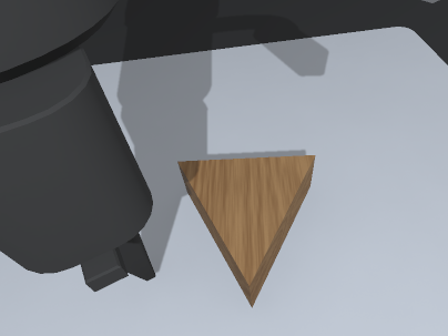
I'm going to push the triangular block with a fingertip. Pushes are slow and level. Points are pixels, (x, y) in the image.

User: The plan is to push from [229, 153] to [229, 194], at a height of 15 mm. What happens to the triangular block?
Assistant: It slides, and turns counterclockwise by about 20° (seen from above).
